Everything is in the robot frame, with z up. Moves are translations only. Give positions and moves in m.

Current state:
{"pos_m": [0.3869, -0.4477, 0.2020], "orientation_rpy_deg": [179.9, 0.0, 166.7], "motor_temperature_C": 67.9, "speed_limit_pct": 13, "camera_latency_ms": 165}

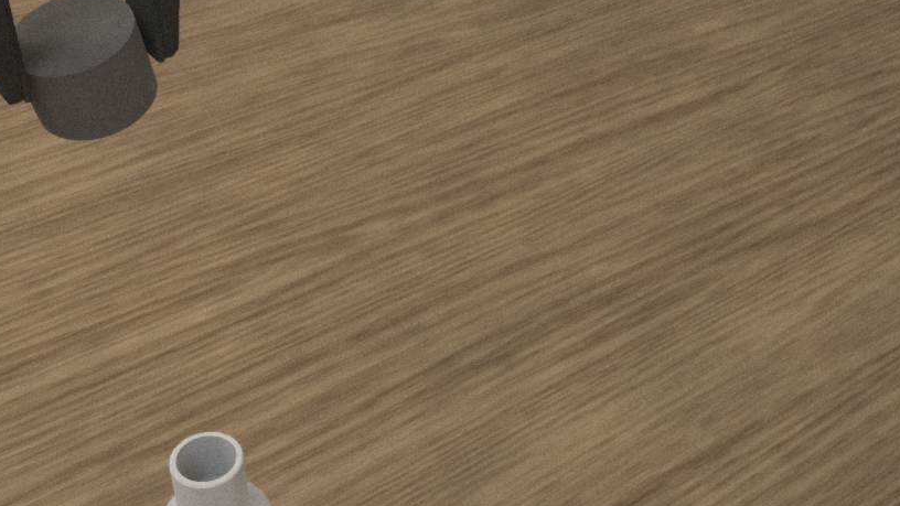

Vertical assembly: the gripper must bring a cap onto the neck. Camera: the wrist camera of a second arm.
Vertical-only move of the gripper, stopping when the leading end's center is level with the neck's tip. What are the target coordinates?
[0.3869, -0.4477, 0.1395]
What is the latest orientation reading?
[179.9, 0.0, 166.7]
